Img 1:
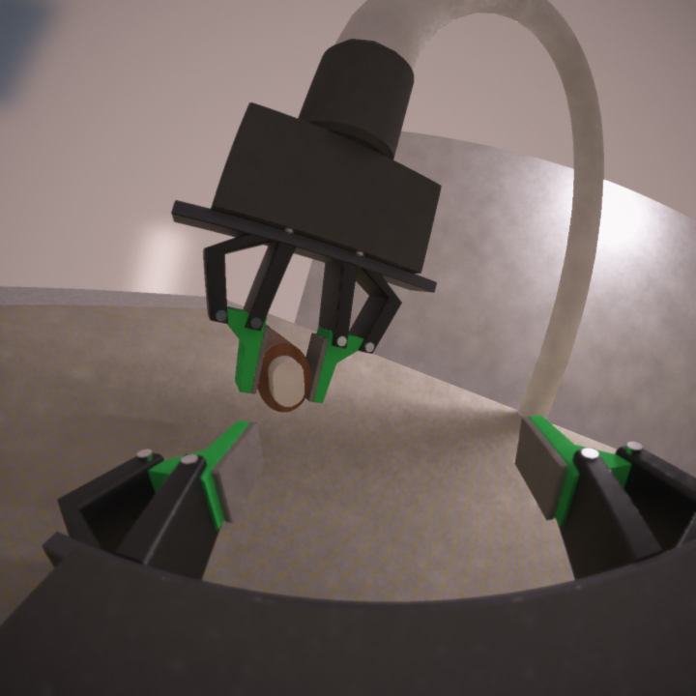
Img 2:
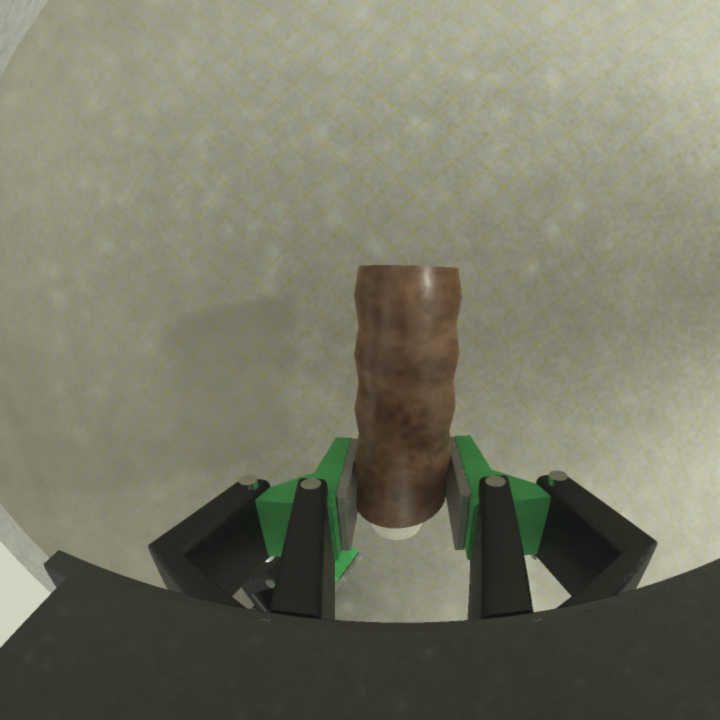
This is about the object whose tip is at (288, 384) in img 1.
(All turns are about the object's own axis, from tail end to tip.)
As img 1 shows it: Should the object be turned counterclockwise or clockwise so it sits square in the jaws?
Clockwise
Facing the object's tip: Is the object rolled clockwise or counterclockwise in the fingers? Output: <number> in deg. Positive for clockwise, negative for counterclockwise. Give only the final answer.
-17
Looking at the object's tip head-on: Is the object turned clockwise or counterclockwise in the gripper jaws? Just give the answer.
Counterclockwise
